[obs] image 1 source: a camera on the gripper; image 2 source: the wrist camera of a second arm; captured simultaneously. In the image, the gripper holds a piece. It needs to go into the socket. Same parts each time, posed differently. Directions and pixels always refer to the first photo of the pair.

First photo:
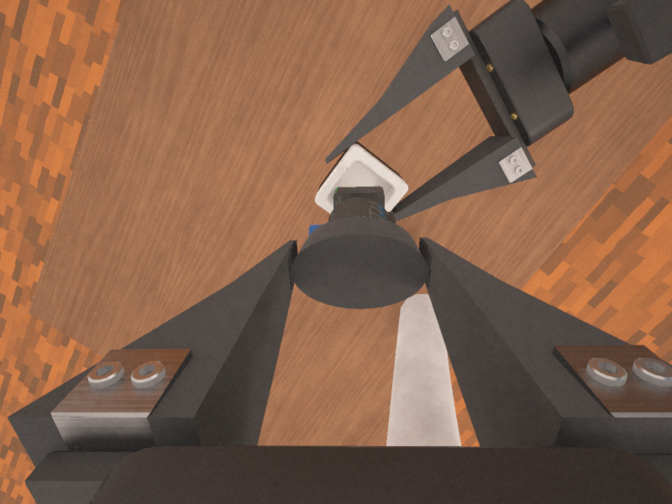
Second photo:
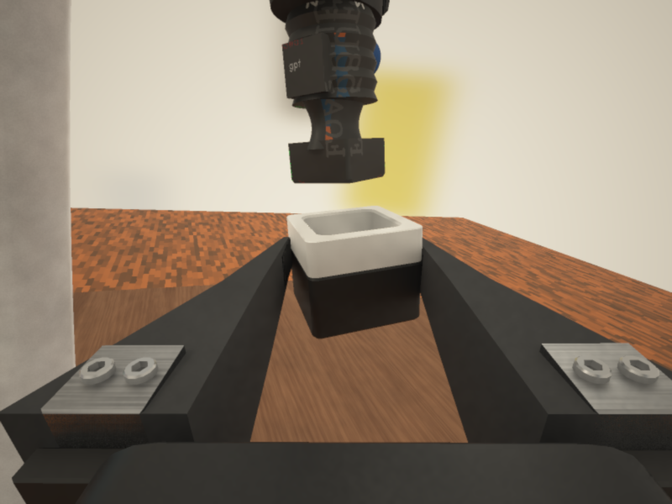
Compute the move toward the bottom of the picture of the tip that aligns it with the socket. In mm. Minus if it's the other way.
-5.3
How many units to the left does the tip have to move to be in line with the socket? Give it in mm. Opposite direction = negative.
-1.7
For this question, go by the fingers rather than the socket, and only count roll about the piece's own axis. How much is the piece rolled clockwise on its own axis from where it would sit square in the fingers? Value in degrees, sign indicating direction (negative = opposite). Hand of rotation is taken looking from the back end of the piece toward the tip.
0
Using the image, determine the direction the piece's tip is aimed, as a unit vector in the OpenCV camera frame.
[0.06, -0.43, 0.90]

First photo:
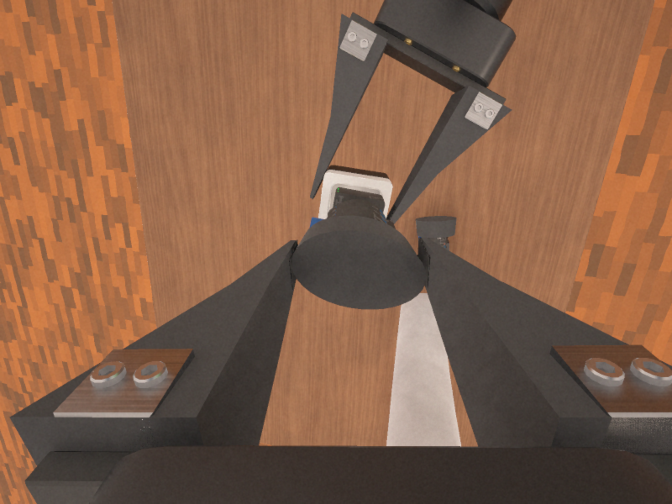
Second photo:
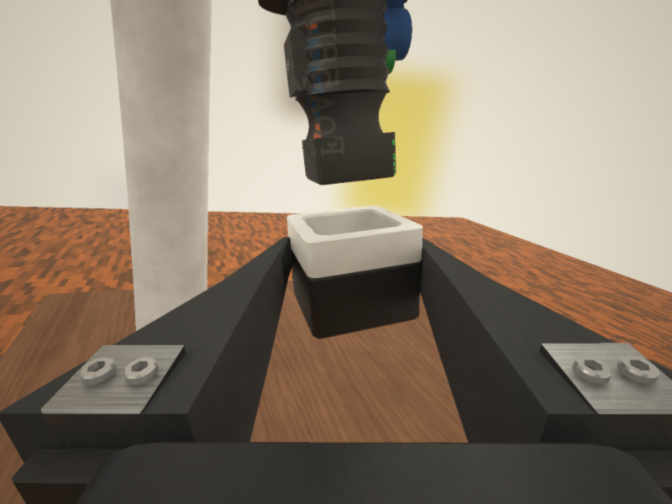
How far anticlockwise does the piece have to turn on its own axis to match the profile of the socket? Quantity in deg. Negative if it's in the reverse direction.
+2
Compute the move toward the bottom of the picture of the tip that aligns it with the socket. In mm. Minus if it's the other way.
+3.7
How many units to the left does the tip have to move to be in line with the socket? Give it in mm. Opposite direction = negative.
+1.5
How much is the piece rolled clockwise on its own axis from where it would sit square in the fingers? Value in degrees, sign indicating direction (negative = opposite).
+12
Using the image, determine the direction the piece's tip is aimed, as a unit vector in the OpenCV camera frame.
[0.03, -0.40, 0.92]

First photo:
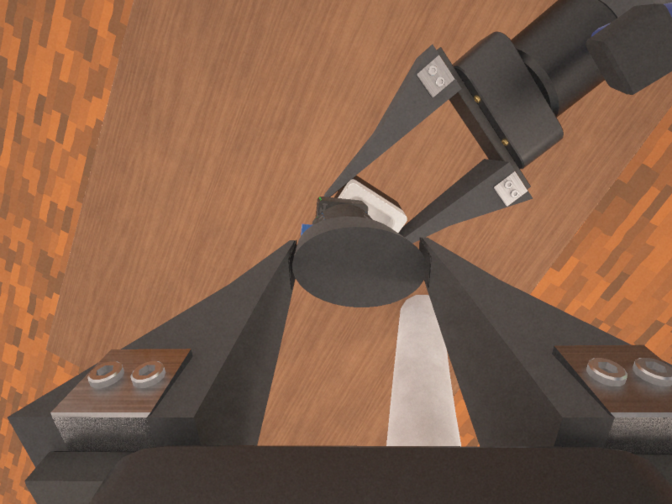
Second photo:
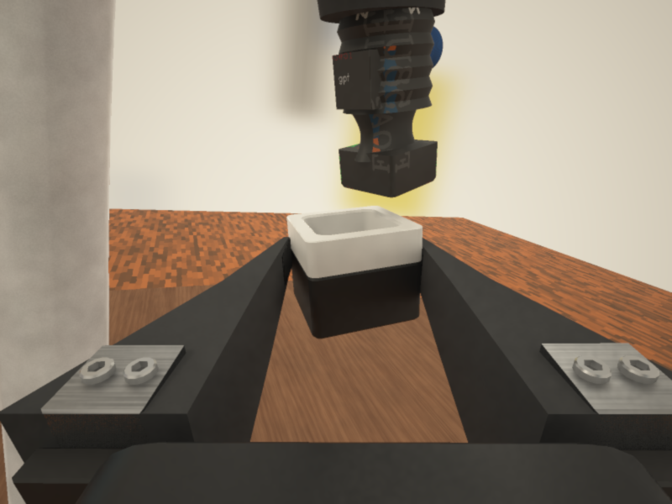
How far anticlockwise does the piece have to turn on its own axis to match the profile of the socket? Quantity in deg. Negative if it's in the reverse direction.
-25
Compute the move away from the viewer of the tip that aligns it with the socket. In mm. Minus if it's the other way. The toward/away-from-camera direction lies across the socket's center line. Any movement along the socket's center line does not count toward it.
+10.6
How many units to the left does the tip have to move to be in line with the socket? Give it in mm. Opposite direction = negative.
-15.5
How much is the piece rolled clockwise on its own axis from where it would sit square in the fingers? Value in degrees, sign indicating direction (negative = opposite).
+9
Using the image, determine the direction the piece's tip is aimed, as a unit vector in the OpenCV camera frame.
[-0.11, -0.32, 0.94]

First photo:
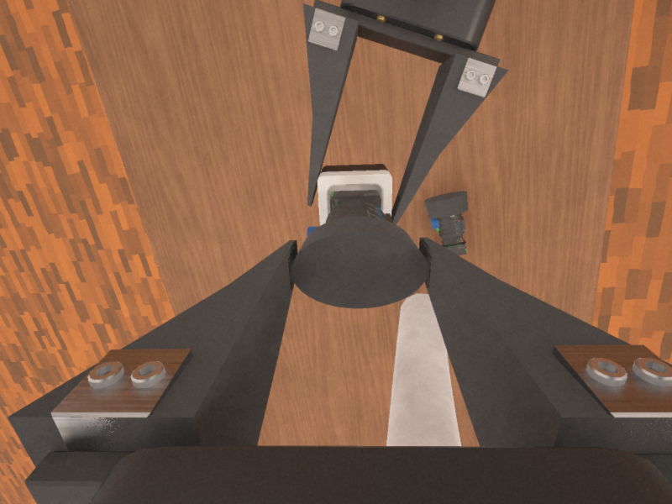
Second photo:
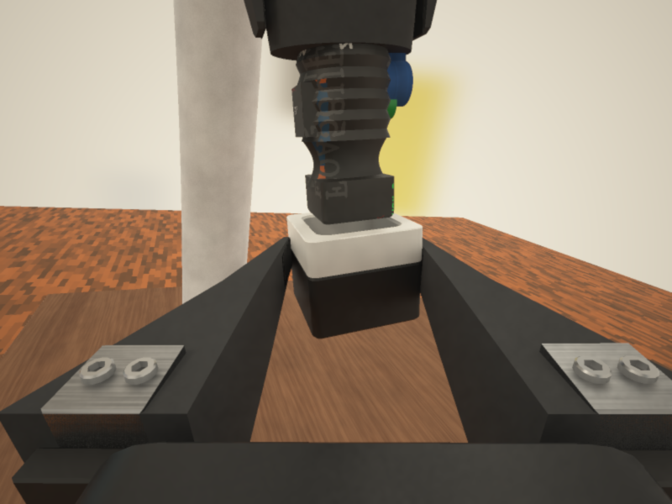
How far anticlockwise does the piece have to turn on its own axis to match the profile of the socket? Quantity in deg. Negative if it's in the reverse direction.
0
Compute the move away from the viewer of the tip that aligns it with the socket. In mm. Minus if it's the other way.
0.0
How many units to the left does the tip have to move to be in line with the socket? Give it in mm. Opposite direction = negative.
0.0
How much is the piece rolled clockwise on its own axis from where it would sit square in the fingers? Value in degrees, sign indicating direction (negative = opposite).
0
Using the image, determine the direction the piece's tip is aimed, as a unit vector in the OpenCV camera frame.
[0.03, -0.40, 0.92]

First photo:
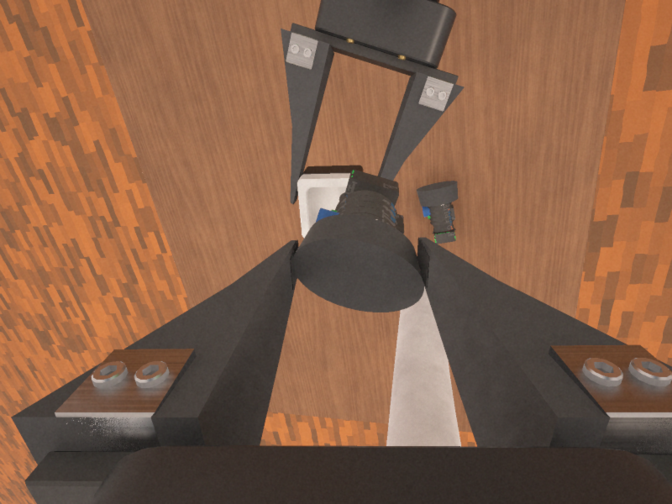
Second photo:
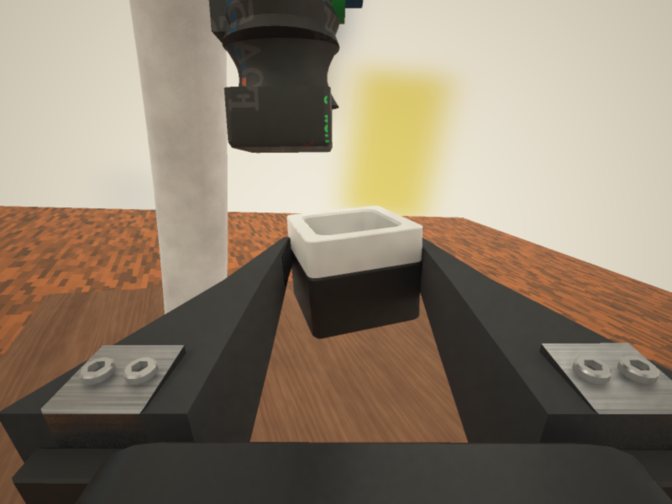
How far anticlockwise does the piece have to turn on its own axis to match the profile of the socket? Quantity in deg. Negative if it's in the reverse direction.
+17
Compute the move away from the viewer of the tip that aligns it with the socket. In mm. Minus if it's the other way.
+23.8
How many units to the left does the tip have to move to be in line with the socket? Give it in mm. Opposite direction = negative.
+24.4
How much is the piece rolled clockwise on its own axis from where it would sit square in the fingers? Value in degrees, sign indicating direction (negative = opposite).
+16
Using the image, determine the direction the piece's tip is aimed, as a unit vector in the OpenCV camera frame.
[0.13, -0.54, 0.83]

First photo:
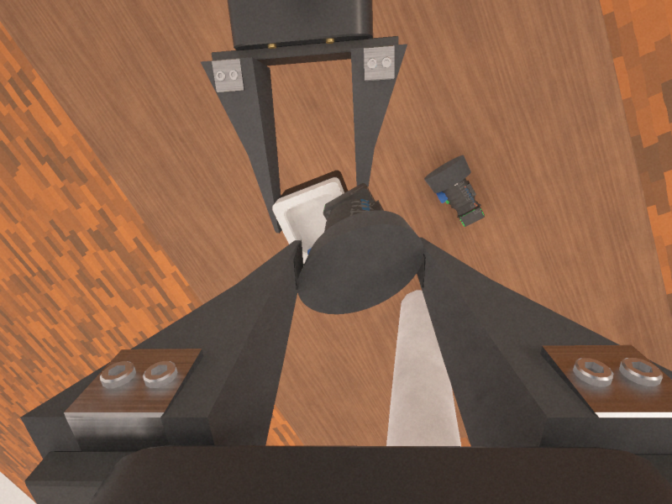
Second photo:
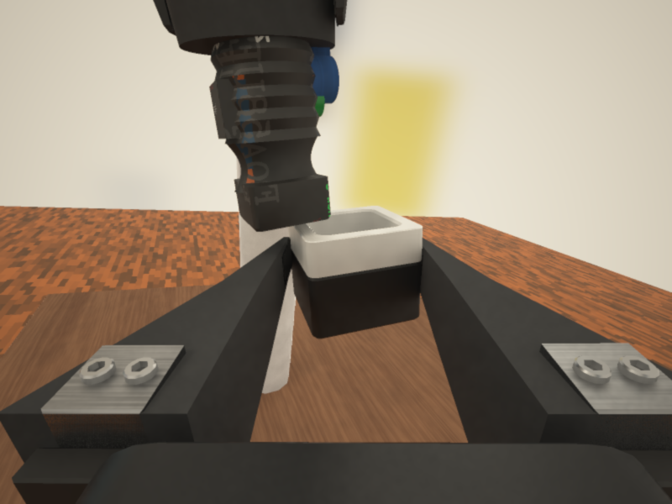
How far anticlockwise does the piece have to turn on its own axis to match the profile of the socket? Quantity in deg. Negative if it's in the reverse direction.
-9
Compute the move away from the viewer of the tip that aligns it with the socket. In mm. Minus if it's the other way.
+15.2
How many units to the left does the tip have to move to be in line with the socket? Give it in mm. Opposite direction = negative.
+23.4
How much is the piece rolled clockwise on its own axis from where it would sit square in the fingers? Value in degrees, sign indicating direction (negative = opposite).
-28
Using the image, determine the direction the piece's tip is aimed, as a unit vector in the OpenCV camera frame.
[0.03, -0.40, 0.92]
